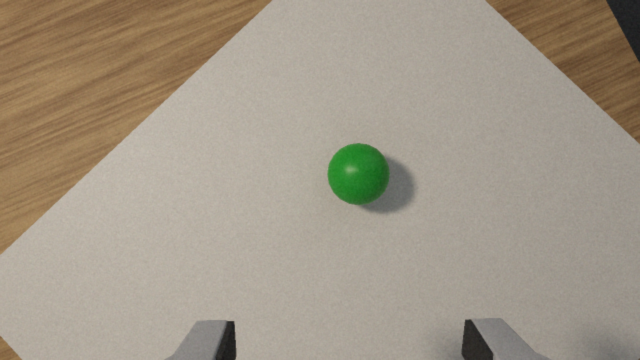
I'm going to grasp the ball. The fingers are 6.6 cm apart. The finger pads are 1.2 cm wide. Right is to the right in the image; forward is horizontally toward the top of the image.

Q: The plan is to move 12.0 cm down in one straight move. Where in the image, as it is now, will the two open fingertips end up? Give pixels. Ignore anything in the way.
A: [276, 274] and [386, 273]

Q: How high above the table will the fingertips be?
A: 1.4 cm

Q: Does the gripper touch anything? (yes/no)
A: no

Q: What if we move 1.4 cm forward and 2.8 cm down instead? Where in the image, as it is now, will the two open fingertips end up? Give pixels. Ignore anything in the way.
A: [252, 272] and [431, 271]

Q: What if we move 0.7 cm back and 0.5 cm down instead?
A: [239, 357] and [456, 355]
